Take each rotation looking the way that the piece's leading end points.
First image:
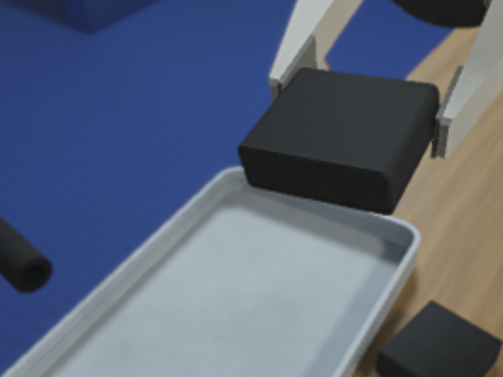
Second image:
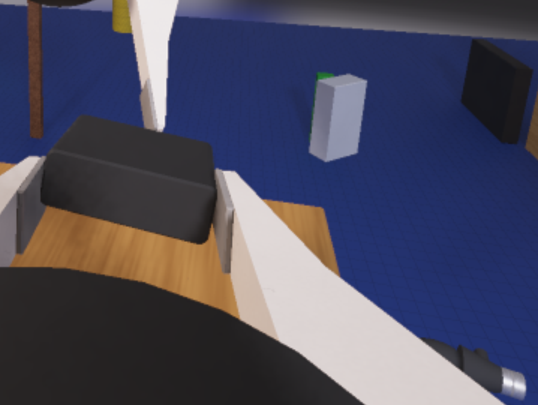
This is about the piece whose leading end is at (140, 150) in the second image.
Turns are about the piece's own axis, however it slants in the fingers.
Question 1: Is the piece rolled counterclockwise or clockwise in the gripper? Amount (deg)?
Clockwise, 8°
